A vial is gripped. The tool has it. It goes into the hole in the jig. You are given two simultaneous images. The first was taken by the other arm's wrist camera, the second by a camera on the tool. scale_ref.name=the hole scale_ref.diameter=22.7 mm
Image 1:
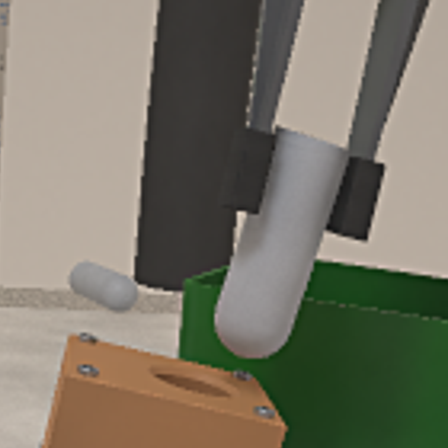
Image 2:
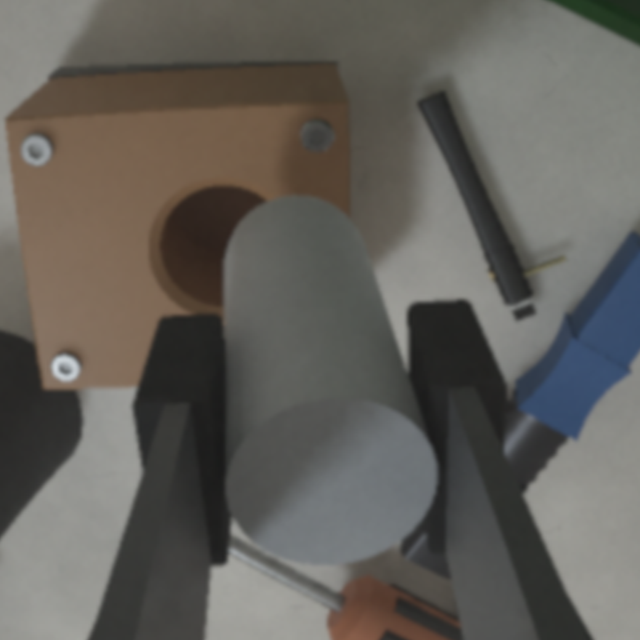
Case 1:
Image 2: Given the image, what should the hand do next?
Tilt the vial's back end 3° left and 3° toward the camera, pivoting on its tip. Shift the vial 11.2 mm left and 6.1 mm away from the camera. Then slide it straight in.
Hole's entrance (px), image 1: (194, 381)
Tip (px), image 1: (241, 355)
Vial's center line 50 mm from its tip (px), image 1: (297, 185)
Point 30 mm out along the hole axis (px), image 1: (223, 276)
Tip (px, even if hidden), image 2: (292, 239)
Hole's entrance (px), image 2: (224, 251)
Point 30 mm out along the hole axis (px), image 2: (214, 327)
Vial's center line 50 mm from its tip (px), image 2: (320, 413)
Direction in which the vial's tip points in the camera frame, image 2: [-0.09, -0.43, 0.90]
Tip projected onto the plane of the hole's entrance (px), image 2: (290, 220)
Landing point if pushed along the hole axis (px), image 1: (232, 386)
